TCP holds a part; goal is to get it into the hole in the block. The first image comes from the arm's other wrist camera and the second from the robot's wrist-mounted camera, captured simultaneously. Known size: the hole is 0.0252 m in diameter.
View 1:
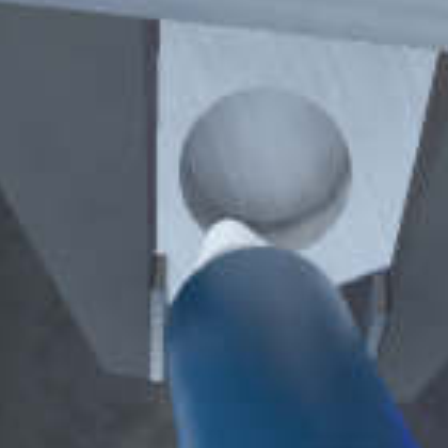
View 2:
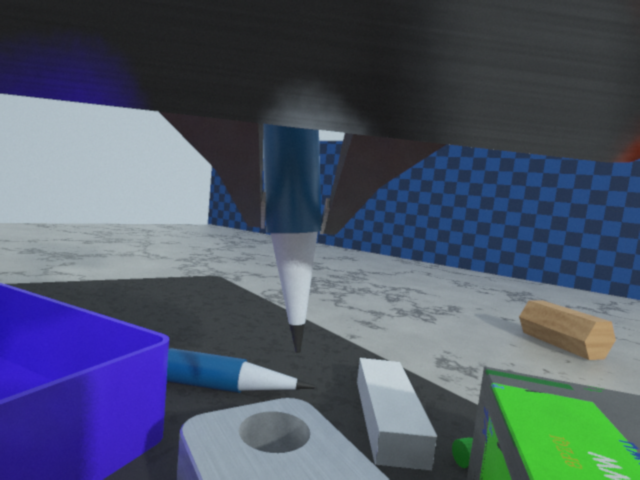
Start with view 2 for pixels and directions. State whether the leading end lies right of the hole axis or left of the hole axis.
Right
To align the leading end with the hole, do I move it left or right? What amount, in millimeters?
Left, 5 mm
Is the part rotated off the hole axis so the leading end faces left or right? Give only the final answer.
Right
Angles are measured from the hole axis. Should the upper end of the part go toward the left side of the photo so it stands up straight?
No
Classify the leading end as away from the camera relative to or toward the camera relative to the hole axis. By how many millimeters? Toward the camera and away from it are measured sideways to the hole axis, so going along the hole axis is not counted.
Toward, 1 mm
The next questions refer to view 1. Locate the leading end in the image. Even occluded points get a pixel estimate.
(221, 217)
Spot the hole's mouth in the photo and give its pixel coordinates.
(265, 174)
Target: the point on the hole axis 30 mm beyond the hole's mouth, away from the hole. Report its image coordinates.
(263, 229)
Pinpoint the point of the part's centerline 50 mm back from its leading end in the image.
(268, 369)
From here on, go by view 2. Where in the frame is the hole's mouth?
(274, 430)
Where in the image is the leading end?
(298, 351)
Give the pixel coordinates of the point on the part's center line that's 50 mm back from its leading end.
(293, 205)
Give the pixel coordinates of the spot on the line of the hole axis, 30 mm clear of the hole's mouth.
(282, 348)
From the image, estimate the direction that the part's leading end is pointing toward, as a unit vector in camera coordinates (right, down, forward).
[0.03, 0.99, 0.11]
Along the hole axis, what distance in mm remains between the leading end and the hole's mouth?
30 mm
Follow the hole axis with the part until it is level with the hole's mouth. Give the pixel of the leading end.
(289, 432)
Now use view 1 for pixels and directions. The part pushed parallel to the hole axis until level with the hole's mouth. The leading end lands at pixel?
(229, 164)
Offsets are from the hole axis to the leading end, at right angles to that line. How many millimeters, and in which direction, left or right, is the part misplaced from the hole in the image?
5 mm, left
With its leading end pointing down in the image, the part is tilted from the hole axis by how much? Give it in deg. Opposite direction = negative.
-1
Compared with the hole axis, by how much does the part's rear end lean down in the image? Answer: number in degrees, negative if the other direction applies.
+1
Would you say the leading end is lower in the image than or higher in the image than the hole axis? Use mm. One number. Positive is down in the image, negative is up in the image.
-2
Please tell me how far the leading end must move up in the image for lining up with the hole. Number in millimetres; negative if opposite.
-2
